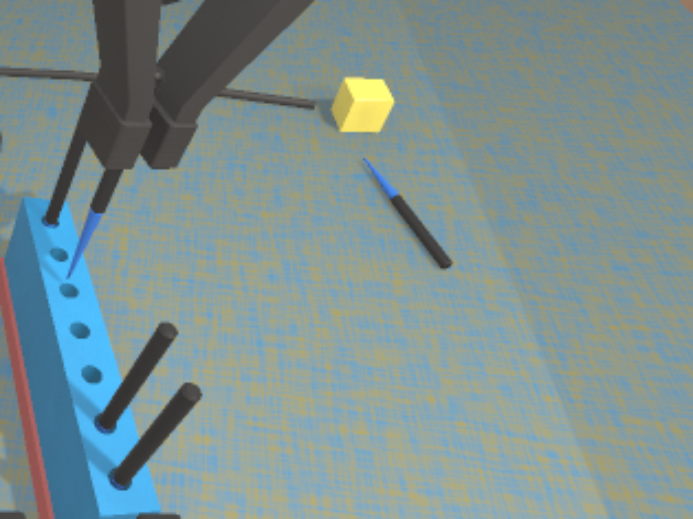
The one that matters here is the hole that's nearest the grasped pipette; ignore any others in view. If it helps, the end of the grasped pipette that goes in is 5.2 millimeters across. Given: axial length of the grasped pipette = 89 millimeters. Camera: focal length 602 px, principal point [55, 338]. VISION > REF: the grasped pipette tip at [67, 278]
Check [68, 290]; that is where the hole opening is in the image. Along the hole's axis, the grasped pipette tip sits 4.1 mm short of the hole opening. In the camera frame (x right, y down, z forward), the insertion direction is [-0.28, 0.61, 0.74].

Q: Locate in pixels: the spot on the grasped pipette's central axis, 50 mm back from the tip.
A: [110, 177]

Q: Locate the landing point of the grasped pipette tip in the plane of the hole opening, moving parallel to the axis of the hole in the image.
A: [64, 285]

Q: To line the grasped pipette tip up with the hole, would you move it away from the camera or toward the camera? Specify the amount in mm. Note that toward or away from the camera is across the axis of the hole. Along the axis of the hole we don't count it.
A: Toward, 1.7 mm

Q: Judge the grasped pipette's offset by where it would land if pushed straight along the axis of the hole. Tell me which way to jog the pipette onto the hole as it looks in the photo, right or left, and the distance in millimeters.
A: Right, 2.4 millimeters

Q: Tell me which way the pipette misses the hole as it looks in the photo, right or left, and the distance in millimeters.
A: Left, 2.4 millimeters

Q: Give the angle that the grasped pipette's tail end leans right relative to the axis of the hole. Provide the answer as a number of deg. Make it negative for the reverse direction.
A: 0
